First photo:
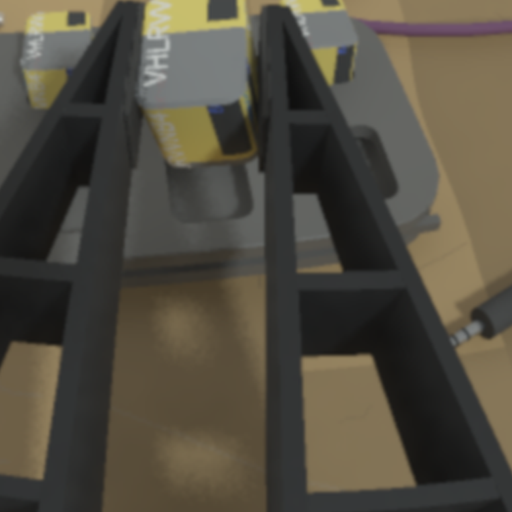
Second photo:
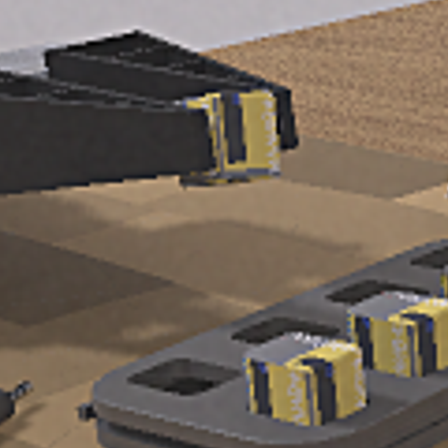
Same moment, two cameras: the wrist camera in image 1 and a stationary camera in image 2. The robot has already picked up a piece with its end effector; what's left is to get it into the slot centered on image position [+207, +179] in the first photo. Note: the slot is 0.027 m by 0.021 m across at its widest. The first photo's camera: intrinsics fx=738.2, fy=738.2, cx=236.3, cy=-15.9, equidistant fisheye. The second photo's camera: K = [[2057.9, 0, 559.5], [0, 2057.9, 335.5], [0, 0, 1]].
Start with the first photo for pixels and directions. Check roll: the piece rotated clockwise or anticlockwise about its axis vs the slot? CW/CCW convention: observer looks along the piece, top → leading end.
Clockwise

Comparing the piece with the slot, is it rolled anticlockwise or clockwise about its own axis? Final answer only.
Clockwise

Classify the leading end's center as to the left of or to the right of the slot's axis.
Right

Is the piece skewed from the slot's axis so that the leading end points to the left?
No

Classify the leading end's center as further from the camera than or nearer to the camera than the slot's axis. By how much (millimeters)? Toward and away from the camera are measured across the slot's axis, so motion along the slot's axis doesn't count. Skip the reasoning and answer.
15.8 mm nearer

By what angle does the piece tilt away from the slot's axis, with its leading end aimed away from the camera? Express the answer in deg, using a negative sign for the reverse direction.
13

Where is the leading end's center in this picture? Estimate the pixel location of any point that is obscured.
(213, 112)

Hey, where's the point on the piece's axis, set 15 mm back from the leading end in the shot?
(199, 71)

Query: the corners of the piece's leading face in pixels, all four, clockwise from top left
(172, 68), (255, 61), (258, 161), (167, 167)

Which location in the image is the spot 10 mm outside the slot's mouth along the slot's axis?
(207, 154)

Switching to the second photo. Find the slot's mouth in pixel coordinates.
(285, 333)

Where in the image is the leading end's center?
(230, 183)

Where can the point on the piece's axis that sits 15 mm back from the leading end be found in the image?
(225, 128)

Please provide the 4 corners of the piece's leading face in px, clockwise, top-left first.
(178, 188), (227, 181), (283, 177), (233, 184)

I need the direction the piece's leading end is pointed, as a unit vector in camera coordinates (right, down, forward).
[0.09, 0.99, 0.06]

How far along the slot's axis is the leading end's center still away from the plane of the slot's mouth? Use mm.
41.2 mm

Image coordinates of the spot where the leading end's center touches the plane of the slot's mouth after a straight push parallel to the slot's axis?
(246, 324)

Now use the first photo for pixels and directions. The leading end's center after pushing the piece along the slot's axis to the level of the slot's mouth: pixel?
(213, 229)
